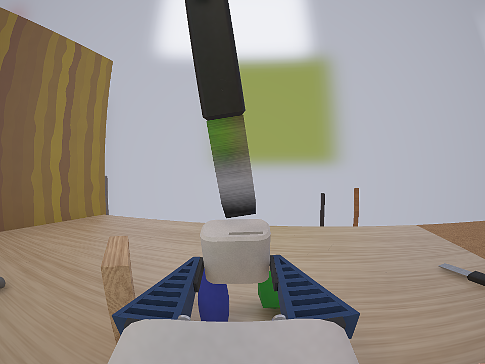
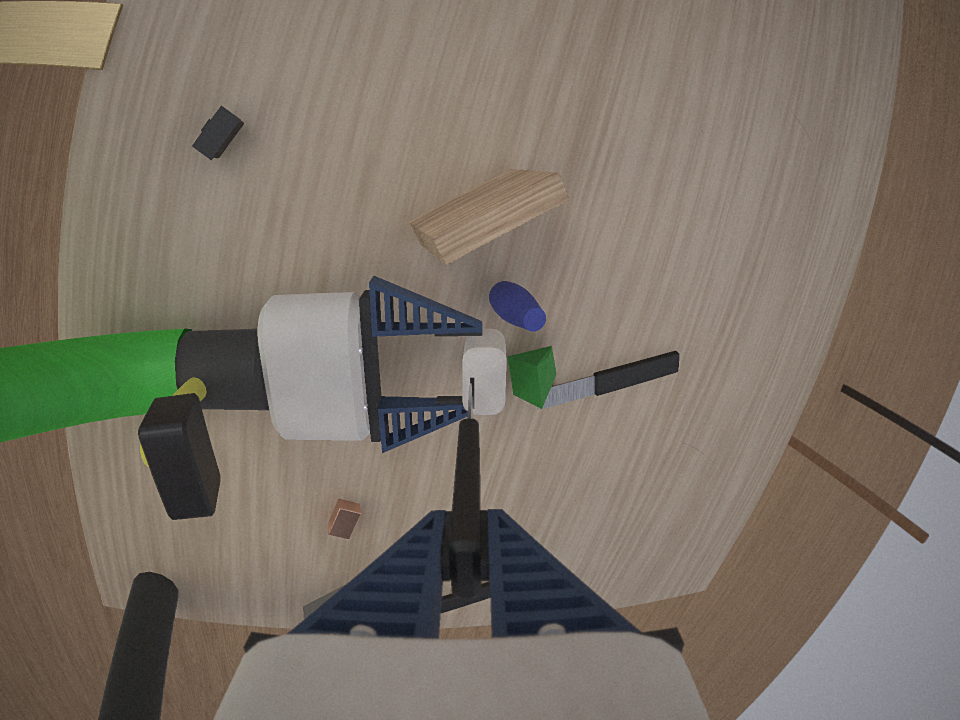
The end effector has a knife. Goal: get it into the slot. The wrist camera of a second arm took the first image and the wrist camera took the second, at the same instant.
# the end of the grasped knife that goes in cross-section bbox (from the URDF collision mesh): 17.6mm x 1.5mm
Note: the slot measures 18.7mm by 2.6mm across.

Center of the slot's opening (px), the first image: [245, 233]
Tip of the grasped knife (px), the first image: [240, 215]
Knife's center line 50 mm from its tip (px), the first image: [225, 119]
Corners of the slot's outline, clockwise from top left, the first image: [228, 232], [262, 231], [263, 234], [228, 234]
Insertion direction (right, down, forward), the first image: [0.03, 0.94, 0.34]
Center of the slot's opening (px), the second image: [472, 393]
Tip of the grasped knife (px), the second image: [471, 398]
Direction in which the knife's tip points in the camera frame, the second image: [0.00, -0.26, 0.97]
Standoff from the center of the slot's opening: 10.9 mm
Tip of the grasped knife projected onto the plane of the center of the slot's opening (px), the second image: [472, 389]
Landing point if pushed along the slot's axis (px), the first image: [241, 233]

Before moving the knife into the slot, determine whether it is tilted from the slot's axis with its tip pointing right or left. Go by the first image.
Right

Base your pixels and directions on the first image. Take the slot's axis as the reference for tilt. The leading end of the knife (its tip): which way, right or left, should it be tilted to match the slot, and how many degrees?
Left, 7°

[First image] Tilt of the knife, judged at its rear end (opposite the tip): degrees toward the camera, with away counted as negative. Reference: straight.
-2°

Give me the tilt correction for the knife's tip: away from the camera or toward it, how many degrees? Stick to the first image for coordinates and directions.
Away from the camera, 2°

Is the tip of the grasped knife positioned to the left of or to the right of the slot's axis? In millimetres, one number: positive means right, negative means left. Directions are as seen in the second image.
-0.2
